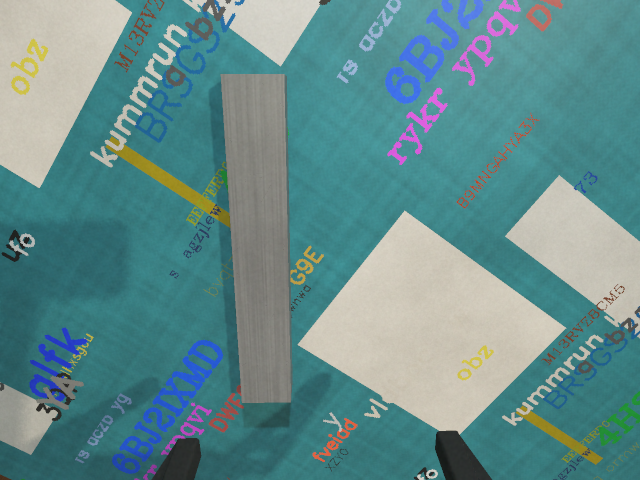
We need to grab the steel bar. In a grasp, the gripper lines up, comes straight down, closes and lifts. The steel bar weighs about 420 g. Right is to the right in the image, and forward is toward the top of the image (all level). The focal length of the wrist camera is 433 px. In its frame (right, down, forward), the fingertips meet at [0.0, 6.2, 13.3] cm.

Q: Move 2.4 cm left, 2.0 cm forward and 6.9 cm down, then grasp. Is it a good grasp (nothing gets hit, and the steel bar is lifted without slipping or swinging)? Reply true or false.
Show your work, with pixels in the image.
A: Open fingertips: [180, 290] and [343, 286]
Their height above the table: 0.7 cm
Way in: clear.
The fingers overlap it by 1.0 cm from their tips.
Width at the pads: 2.2 cm
Once gripped, the pads press on it head-on.
Weight: about 420 g
Center of mass: [262, 252], 1.8 cm horizontally from the middle of where it's gripped
The pads can hold that.
Answer: true

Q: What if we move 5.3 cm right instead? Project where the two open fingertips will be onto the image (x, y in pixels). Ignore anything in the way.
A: [373, 444] and [604, 437]

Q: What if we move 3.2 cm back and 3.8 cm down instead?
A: [229, 438] and [403, 433]
